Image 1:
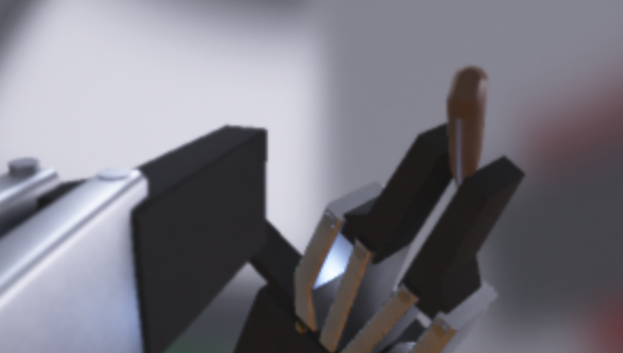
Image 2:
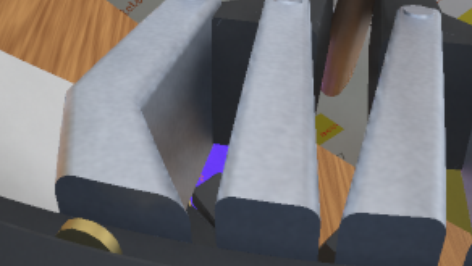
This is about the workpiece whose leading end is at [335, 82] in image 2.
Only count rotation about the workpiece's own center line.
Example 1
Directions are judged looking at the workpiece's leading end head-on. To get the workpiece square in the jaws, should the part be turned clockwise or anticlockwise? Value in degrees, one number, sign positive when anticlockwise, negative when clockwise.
-29.2
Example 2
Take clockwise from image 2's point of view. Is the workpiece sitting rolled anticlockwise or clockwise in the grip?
Clockwise
